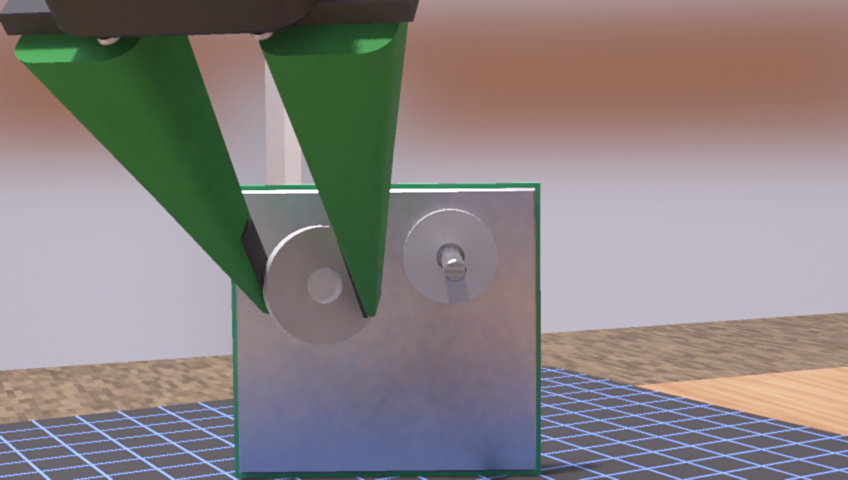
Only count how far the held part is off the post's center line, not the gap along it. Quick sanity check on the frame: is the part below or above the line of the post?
Below
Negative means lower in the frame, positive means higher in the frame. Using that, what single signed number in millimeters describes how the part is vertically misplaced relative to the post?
-1 mm
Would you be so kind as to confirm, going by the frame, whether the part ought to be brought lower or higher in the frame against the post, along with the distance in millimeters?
Higher, 1 mm
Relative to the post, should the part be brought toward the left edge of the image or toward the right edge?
It should be brought toward the right edge.
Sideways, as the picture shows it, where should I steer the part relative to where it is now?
Further right
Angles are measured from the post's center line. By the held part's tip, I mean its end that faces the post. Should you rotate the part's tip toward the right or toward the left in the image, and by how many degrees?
Toward the right, 18°
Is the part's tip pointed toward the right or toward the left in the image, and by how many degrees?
Toward the left, 18°
